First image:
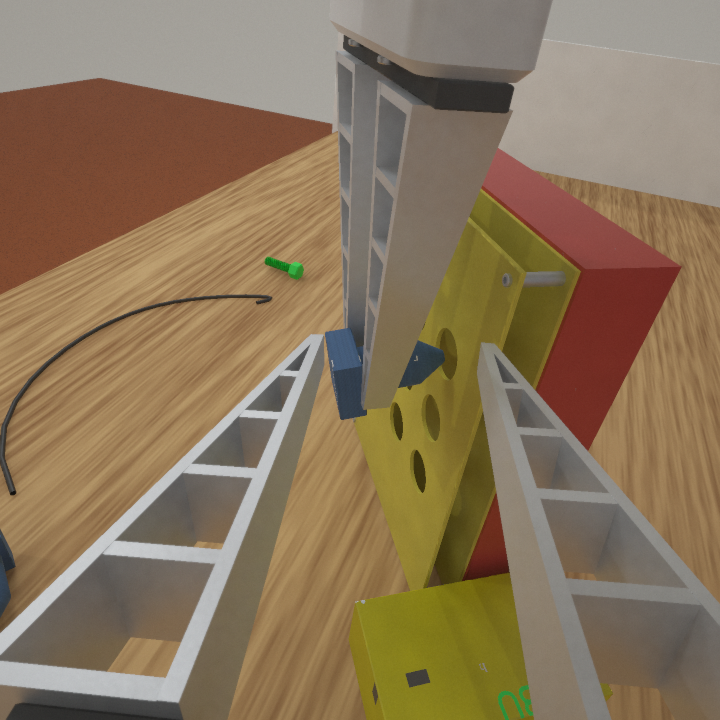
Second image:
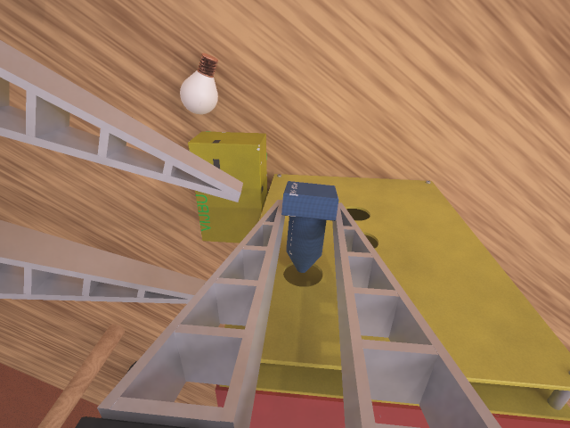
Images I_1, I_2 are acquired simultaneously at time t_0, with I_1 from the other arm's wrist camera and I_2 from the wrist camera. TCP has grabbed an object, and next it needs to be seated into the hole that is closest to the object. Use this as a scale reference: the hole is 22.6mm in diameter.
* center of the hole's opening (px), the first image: (445, 354)
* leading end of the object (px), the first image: (442, 356)
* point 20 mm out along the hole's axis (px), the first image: (401, 357)
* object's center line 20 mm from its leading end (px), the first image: (397, 364)
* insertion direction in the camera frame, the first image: [0.97, -0.07, 0.25]
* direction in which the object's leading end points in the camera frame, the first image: [0.98, -0.17, 0.10]
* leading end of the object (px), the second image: (301, 270)
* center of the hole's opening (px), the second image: (302, 273)
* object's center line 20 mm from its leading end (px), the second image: (305, 238)
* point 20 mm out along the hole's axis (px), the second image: (304, 244)
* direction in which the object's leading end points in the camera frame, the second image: [-0.08, 0.94, 0.33]
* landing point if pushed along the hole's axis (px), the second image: (301, 272)
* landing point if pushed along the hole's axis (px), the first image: (446, 355)
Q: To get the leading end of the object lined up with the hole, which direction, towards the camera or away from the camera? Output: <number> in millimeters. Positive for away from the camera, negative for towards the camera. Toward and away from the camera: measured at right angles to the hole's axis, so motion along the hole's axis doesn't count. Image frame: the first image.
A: 0.4
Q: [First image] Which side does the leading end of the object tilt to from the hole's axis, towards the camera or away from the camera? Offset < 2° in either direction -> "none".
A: towards
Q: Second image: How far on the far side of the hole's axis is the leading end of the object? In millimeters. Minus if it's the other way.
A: 0.4
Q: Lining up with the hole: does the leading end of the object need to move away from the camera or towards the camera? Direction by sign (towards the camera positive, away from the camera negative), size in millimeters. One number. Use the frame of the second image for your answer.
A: 0.4
